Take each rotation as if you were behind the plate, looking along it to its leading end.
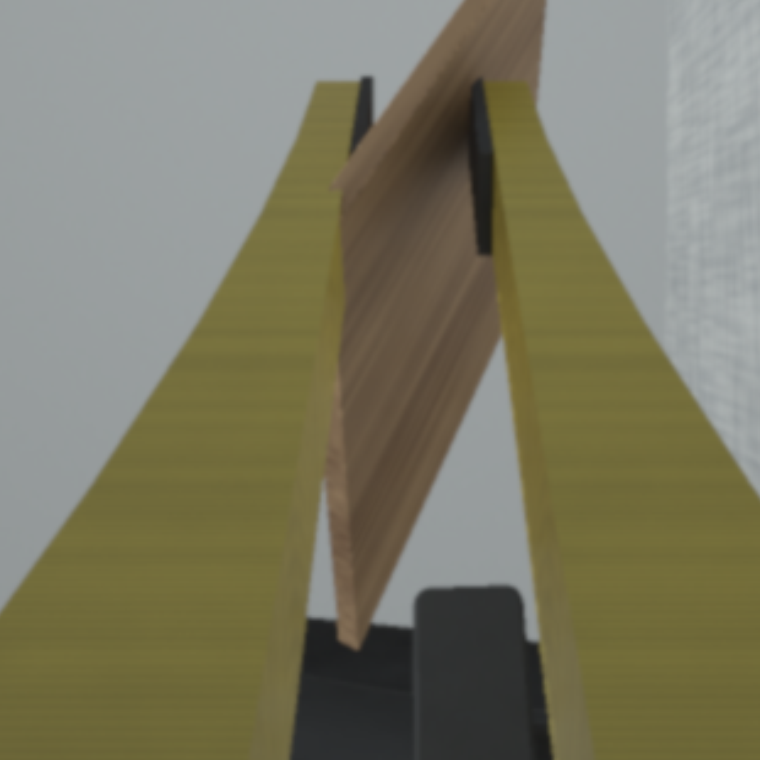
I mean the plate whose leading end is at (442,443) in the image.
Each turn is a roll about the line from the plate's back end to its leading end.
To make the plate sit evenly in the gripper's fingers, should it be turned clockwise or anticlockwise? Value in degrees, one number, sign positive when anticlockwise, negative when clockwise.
+26
